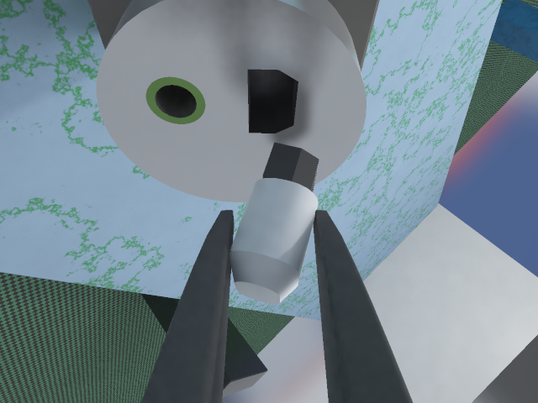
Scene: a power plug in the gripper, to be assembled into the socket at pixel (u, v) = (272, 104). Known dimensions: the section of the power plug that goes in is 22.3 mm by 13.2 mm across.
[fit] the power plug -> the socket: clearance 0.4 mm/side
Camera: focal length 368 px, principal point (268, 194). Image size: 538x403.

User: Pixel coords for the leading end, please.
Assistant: (295, 168)
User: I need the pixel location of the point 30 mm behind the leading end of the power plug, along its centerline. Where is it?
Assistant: (268, 259)
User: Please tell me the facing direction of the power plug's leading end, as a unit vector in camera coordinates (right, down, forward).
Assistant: [0.28, -0.84, 0.46]
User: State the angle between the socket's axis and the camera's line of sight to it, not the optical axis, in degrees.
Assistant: 39°
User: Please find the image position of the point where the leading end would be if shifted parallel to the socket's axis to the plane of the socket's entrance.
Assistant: (294, 141)
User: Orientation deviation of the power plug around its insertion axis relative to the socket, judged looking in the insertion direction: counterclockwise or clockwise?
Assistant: counterclockwise
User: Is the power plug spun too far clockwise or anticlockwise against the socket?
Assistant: anticlockwise
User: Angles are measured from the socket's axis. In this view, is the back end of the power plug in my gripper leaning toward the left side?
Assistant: Yes
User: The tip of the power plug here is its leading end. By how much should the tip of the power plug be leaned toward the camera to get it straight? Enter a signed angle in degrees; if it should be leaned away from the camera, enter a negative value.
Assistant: -8°
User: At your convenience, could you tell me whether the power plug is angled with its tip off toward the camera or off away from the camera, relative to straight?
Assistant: Toward
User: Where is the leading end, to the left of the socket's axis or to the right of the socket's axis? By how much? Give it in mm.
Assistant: right, 6 mm
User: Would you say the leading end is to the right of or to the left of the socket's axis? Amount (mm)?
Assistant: right, 6 mm
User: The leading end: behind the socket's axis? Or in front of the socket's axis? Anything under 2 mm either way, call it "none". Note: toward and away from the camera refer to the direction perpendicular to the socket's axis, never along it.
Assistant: behind
